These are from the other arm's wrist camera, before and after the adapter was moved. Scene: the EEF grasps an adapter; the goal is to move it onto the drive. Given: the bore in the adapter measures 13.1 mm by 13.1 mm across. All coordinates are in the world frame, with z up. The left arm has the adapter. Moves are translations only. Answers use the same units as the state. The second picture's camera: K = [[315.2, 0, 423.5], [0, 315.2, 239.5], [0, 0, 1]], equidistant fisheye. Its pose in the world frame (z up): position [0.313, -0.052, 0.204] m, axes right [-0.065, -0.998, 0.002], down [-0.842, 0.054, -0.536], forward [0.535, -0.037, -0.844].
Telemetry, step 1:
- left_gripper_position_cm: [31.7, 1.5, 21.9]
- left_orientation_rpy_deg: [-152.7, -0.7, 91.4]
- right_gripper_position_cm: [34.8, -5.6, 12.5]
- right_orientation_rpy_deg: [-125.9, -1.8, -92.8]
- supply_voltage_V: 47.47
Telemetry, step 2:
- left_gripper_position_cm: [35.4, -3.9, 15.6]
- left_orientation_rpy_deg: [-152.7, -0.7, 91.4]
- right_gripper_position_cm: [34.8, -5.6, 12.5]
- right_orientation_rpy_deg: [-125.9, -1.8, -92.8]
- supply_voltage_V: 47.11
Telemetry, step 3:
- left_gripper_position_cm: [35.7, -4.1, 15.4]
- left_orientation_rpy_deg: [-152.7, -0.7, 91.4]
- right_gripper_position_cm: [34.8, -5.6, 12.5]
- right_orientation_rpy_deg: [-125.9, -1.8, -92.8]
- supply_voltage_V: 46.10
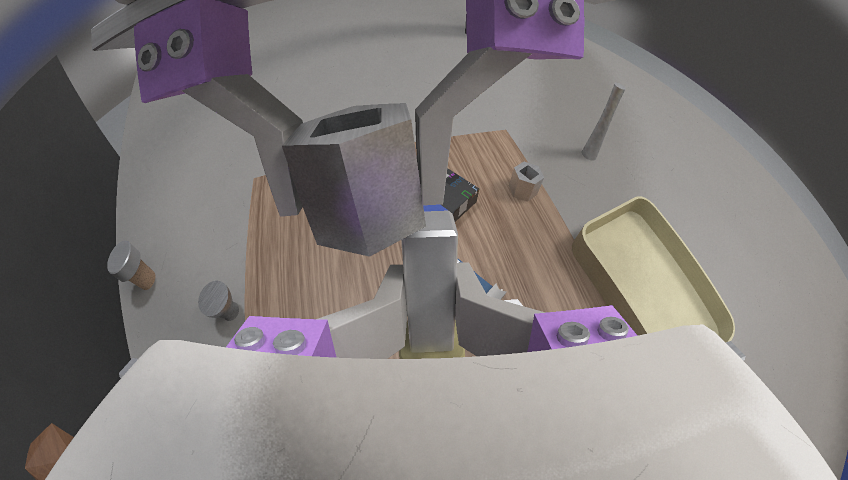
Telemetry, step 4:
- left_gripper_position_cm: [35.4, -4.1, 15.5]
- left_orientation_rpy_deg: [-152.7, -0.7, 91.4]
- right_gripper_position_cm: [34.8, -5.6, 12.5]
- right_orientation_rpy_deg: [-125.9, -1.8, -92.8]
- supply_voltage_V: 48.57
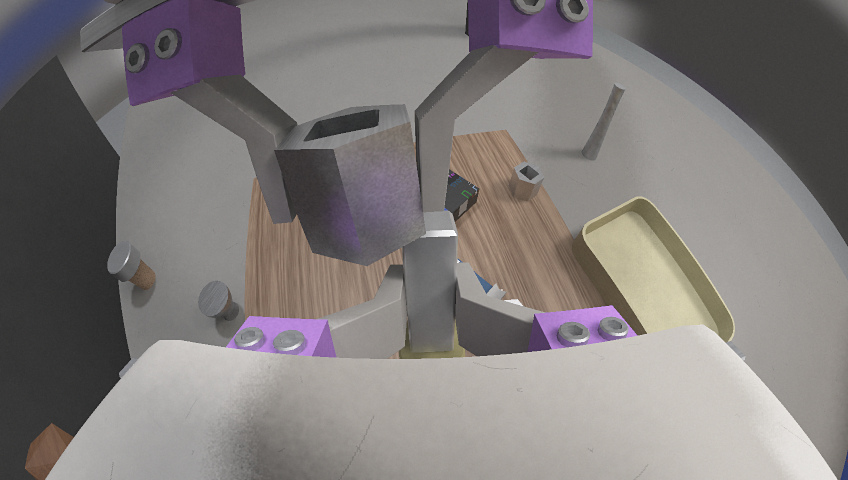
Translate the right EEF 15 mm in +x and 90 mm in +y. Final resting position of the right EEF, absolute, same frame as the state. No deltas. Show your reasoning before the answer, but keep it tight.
Now at [34.8, -5.6, 12.5]
Move by [1.5, 9.0, 0.0]
x: 34.8 + 1.5 = 36.3
y: -5.6 + 9.0 = 3.4
z: 12.5 + 0.0 = 12.5
Final answer: [36.3, 3.4, 12.5]
